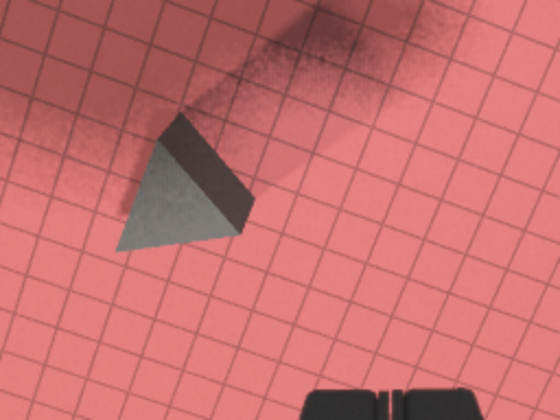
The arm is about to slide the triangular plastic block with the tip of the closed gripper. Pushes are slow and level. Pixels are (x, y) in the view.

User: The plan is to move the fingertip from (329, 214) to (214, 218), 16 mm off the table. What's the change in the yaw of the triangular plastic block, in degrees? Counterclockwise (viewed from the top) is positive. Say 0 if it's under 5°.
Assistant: -35
